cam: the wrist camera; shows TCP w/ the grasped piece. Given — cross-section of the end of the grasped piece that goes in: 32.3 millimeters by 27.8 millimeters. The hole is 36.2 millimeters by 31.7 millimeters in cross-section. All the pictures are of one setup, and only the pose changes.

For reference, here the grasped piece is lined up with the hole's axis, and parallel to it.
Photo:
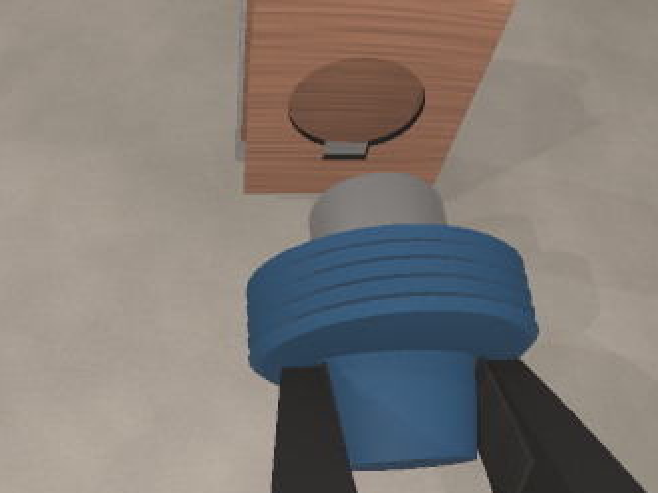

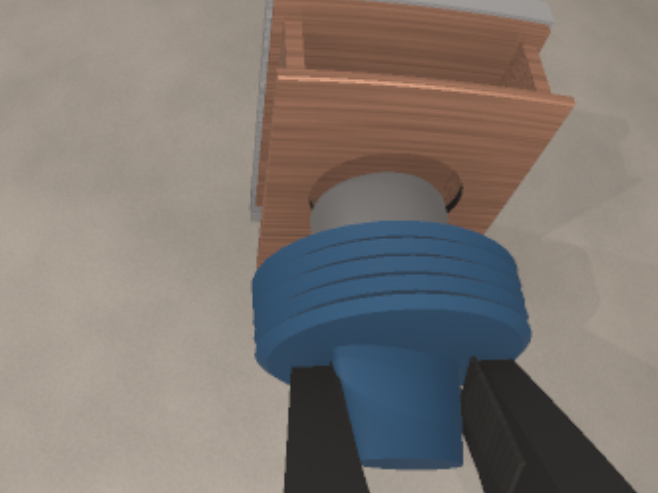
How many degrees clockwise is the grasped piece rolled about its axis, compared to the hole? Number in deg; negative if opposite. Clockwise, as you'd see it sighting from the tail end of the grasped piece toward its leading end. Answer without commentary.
27

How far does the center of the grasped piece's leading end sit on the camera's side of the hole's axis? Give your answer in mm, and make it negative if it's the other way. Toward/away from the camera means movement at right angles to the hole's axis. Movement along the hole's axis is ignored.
-1.4
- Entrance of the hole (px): (386, 197)
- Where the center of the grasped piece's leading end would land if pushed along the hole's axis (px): (376, 201)
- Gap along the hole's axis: 2.1 mm

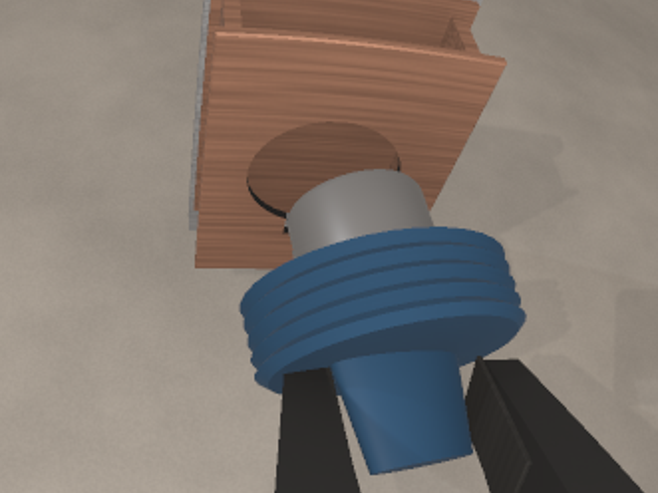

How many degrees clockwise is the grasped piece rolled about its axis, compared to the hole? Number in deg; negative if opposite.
21

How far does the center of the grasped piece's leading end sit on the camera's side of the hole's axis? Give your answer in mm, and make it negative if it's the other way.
-1.5
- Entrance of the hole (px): (324, 176)
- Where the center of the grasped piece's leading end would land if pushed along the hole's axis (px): (348, 177)
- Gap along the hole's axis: 7.6 mm

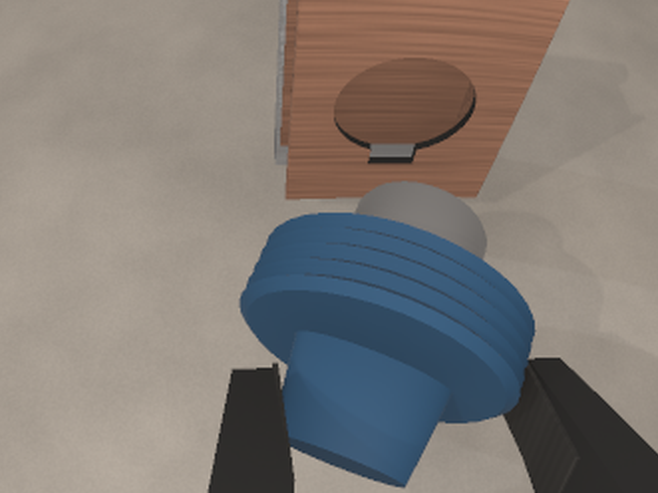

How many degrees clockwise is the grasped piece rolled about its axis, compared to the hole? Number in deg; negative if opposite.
3

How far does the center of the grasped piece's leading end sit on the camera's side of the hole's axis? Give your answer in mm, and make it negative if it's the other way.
-6.0
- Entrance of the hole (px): (405, 108)
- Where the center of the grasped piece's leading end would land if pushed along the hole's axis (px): (402, 126)
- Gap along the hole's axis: 26.5 mm

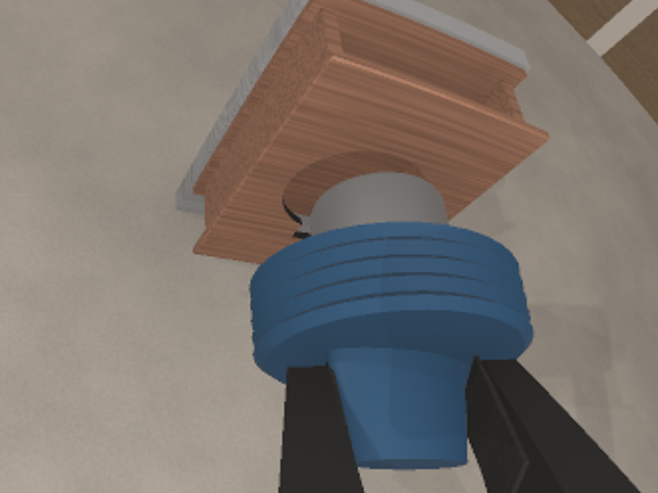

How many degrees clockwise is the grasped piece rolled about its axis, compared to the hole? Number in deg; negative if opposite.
0

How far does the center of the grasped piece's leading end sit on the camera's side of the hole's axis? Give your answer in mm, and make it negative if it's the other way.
5.0
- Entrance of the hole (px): (355, 196)
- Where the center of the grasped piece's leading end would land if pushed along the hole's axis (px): (371, 180)
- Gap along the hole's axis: 7.6 mm

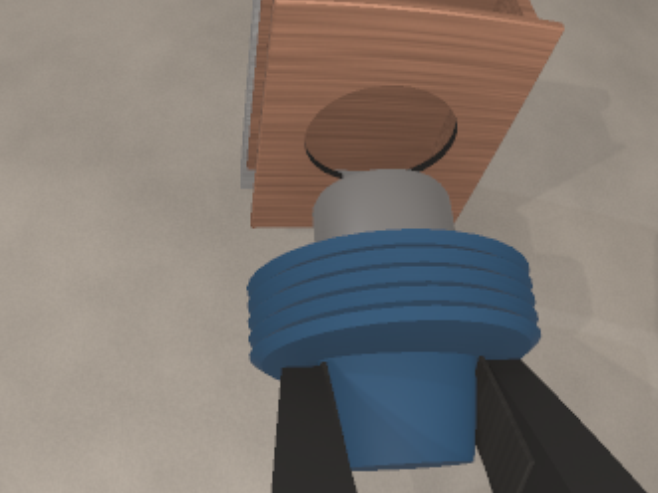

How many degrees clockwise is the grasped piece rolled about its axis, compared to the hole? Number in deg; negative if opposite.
-1

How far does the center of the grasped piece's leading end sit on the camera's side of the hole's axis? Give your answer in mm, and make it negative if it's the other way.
-5.1
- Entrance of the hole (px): (381, 138)
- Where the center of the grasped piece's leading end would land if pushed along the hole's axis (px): (372, 154)
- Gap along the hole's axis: 12.6 mm

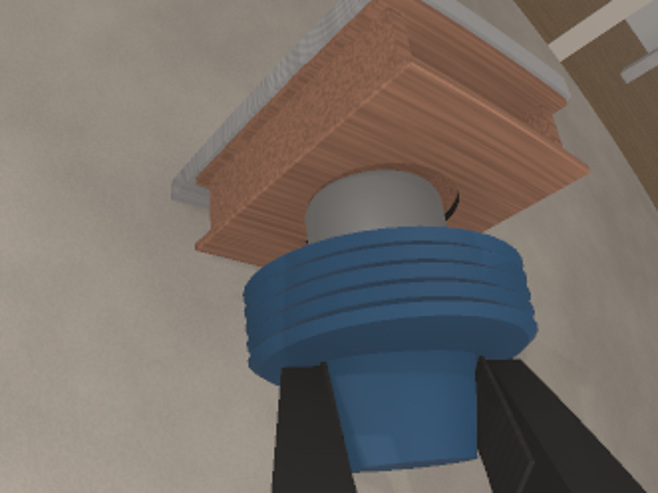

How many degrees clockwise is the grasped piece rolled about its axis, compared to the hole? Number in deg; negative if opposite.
-30

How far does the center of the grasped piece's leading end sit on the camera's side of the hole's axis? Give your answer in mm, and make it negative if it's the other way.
2.1
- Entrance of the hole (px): (383, 207)
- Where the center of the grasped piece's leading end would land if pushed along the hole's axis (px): (372, 203)
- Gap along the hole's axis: 0.7 mm

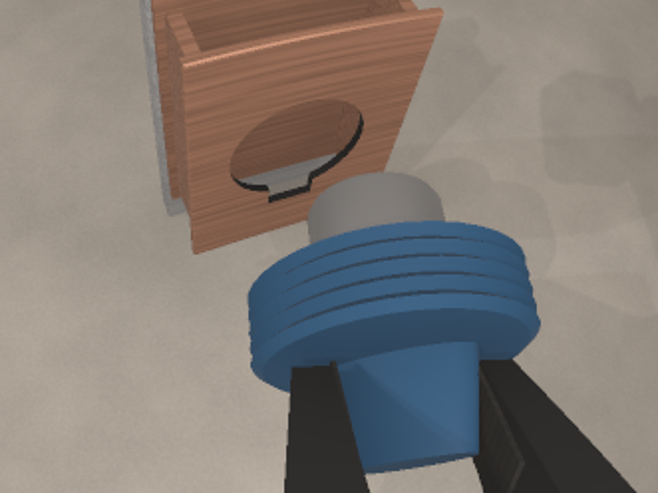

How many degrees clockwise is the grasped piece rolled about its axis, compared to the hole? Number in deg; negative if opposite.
-28
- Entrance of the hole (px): (297, 148)
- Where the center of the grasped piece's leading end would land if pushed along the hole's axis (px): (331, 131)
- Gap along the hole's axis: 21.4 mm
